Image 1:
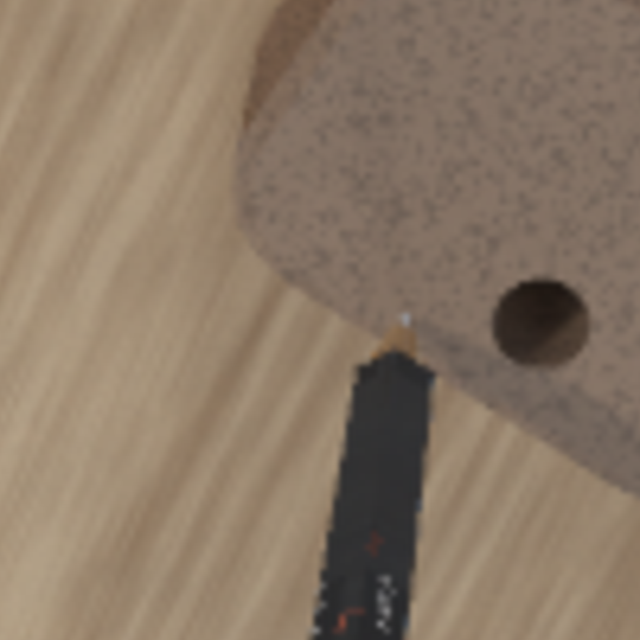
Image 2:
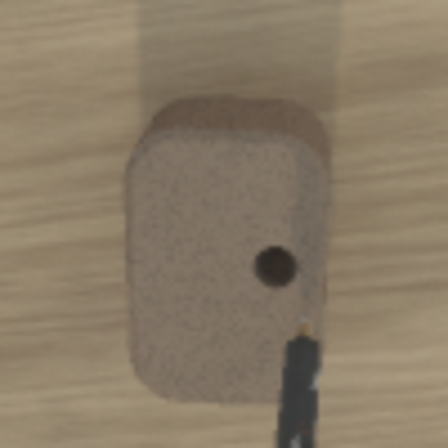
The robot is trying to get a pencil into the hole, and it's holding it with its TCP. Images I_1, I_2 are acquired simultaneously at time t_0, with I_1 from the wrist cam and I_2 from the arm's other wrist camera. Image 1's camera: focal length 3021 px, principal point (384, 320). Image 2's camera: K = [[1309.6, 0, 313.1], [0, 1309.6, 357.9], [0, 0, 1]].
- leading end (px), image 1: (404, 317)
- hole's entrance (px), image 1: (541, 324)
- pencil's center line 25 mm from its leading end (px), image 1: (388, 427)
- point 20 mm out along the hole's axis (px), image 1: (546, 415)
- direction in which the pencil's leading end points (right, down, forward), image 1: [0.06, -0.37, 0.93]
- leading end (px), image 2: (305, 317)
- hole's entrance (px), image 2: (275, 267)
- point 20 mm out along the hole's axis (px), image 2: (269, 301)
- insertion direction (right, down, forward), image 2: [0.03, -0.39, 0.92]
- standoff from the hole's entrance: 0.2 mm
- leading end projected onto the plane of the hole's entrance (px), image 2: (305, 317)
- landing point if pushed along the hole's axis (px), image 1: (404, 317)
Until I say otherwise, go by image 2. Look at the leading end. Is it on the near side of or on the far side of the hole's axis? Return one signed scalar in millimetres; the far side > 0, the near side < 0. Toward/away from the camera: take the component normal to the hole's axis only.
10.3
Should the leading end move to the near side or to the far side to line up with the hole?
near side
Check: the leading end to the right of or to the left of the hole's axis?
right
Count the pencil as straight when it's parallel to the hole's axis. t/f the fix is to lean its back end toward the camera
true
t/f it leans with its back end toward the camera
false
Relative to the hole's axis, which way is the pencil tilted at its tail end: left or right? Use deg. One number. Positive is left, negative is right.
0
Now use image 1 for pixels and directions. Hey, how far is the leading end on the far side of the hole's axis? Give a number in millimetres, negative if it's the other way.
-0.8
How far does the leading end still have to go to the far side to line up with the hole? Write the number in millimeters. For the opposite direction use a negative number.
0.8
